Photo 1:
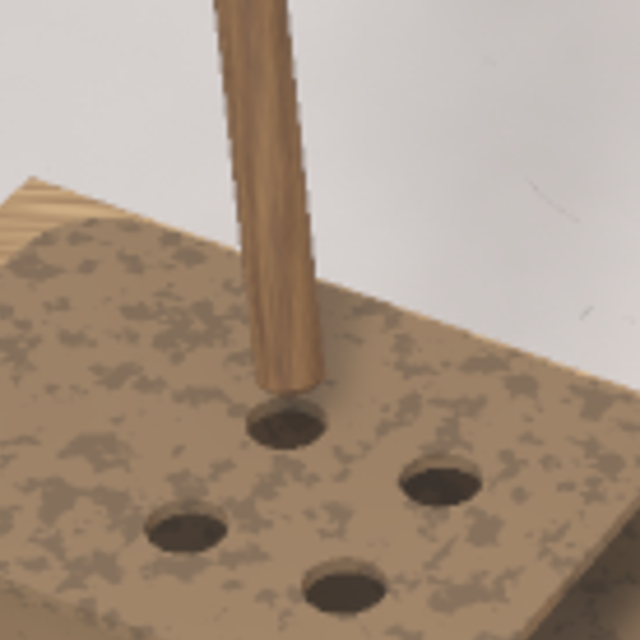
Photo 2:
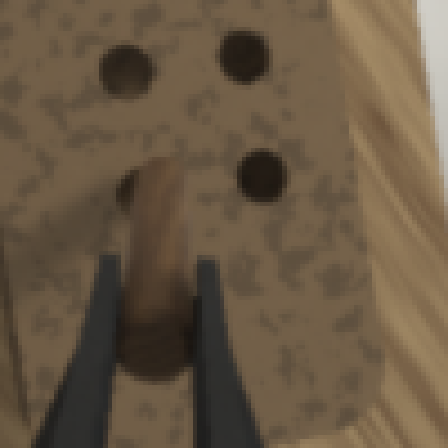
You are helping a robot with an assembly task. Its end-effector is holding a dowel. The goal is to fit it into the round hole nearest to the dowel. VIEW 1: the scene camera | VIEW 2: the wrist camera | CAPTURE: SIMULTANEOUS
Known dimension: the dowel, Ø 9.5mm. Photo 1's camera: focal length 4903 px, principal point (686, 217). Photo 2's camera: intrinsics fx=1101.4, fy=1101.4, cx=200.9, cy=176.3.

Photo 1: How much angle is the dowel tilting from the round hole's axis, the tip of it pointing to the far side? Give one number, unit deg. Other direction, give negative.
-20

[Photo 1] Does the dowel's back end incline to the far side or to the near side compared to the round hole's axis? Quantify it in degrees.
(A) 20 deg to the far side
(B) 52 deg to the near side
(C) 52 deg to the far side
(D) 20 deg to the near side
A

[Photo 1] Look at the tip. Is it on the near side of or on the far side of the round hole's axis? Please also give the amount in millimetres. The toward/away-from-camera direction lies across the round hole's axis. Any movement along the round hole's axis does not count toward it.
near side, 3.0 mm

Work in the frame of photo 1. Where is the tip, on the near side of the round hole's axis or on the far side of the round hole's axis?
near side

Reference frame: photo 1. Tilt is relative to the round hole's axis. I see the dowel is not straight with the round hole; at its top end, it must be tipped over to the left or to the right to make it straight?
It must be tipped to the right.

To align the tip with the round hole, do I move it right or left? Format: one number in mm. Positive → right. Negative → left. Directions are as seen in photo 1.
-0.9

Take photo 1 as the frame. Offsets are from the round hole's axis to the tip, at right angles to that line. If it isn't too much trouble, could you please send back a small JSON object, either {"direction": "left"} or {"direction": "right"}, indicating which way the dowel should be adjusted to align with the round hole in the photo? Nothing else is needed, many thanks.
{"direction": "left"}
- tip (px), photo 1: (291, 387)
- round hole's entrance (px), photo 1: (286, 423)
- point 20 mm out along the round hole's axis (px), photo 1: (280, 305)
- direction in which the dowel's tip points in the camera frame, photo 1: [0.08, 0.95, 0.30]
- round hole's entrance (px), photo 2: (145, 195)
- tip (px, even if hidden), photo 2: (162, 179)
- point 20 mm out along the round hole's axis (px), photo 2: (167, 192)
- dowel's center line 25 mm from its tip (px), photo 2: (160, 216)
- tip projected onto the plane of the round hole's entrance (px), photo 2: (153, 181)
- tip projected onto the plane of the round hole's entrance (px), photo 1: (294, 436)

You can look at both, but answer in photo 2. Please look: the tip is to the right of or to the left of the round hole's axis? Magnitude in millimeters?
right, 1.5 mm

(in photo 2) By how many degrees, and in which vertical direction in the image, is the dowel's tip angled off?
16° up

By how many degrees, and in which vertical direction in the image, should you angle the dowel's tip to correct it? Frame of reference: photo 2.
16° down
